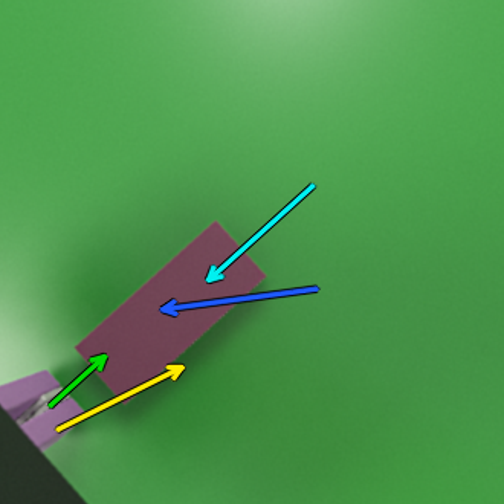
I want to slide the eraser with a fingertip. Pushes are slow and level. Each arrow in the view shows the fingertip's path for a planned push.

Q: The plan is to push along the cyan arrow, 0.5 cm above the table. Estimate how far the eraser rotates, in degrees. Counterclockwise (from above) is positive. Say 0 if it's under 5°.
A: 0
